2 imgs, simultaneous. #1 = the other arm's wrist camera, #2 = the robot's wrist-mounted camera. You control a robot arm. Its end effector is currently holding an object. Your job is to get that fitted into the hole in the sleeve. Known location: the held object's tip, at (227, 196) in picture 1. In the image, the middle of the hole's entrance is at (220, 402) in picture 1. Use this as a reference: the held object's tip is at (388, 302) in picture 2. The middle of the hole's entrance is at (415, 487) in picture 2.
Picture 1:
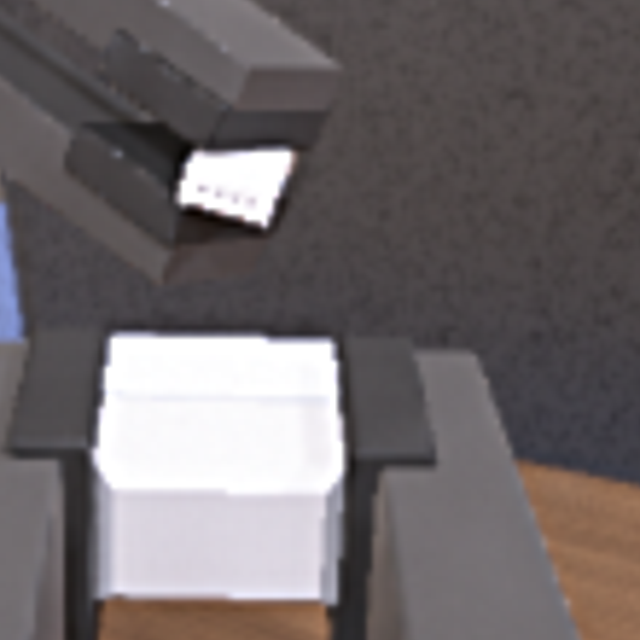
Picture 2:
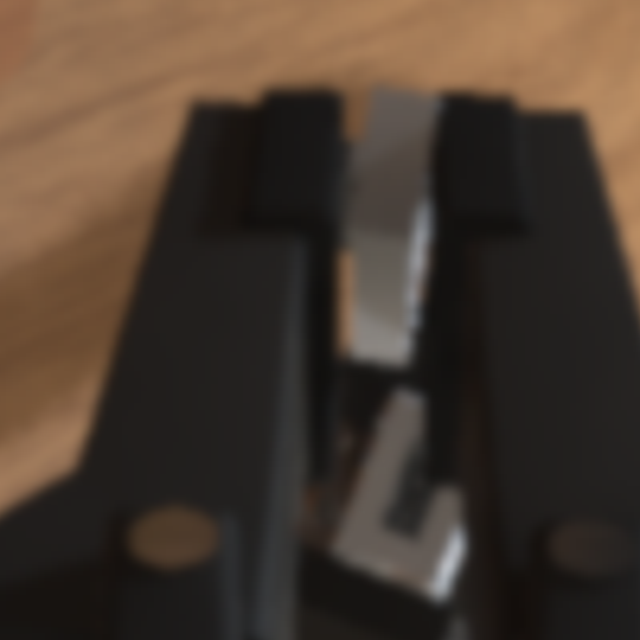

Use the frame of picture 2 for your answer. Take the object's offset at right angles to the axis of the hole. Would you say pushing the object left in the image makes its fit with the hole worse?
Yes

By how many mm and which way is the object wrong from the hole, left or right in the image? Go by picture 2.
3 mm left

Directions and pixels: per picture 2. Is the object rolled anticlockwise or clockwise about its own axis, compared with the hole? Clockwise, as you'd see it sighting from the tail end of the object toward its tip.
Anticlockwise

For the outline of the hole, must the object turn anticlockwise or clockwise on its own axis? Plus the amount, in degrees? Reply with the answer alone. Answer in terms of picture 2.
Clockwise, 13.2°

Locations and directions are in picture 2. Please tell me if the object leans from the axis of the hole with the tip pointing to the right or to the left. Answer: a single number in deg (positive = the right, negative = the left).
-0.7

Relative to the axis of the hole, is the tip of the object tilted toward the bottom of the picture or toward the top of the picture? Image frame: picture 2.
Down

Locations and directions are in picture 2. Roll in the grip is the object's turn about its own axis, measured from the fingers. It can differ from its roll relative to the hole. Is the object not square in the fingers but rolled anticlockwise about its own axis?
No

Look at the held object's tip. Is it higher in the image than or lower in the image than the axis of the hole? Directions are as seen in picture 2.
Higher

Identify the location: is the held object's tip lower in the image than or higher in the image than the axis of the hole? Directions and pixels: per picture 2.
Higher
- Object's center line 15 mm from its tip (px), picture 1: (242, 159)
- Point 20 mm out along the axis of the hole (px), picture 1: (221, 310)
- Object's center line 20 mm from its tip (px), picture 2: (392, 188)
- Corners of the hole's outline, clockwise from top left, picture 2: (413, 433), (453, 449), (417, 542), (376, 526)
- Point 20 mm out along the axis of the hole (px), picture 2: (419, 444)
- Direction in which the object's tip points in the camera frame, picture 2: [0.00, 0.53, 0.85]
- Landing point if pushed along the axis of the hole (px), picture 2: (385, 470)
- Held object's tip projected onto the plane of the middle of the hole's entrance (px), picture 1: (224, 440)

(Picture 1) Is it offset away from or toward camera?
Away

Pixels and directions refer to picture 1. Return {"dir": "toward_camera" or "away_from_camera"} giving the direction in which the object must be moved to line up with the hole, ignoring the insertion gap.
{"dir": "toward_camera"}
